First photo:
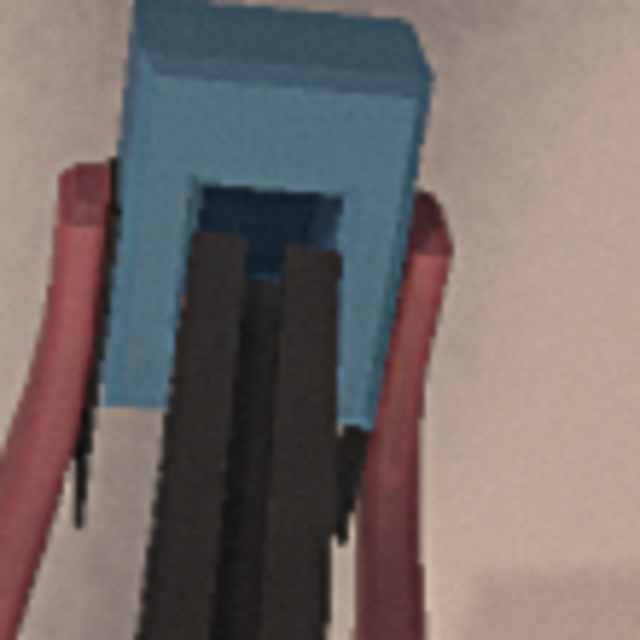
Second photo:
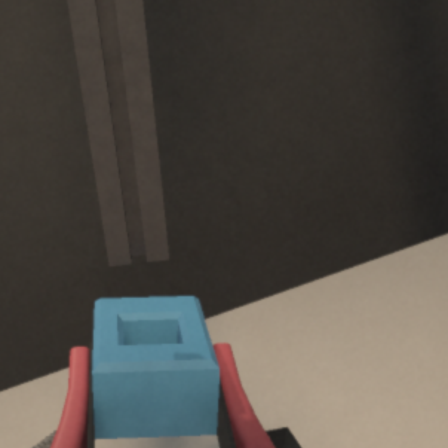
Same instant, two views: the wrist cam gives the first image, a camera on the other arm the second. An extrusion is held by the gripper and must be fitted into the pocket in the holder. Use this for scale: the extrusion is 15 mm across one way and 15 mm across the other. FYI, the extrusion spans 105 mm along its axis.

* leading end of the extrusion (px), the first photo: (255, 307)
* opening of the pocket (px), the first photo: (265, 262)
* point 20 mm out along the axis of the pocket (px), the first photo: (282, 340)
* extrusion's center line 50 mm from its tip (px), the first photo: (230, 598)
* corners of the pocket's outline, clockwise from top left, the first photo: (203, 188), (346, 200), (325, 333), (186, 322)
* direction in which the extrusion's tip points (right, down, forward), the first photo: [0.08, -0.63, 0.77]
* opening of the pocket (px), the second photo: (152, 327)
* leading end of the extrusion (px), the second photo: (138, 249)
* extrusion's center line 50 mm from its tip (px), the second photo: (111, 45)
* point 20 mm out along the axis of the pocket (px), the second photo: (152, 257)
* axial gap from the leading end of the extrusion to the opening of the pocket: 21 mm
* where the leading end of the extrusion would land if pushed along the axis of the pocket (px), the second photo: (139, 321)
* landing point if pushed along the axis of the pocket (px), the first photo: (239, 228)

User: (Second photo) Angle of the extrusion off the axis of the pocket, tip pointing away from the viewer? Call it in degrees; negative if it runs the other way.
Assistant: 6

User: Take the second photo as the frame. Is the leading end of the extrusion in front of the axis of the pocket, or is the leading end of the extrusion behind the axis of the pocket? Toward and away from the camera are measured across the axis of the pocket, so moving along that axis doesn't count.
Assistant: behind

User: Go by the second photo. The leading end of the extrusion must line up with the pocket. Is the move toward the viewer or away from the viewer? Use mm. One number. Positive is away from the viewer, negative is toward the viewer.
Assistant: -3

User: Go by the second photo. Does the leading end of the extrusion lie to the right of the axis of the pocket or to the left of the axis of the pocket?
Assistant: left

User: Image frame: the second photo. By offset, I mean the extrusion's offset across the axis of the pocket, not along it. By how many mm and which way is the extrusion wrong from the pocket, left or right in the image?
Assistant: 4 mm left

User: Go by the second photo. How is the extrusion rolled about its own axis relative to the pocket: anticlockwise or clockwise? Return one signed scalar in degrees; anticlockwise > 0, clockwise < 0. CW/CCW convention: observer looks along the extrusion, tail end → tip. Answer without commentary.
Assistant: -1

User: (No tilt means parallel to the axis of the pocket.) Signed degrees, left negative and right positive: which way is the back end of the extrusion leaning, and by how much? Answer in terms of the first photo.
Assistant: -8°

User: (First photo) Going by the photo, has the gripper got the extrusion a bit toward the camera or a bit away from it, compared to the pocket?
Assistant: A bit toward the camera, 5 mm.
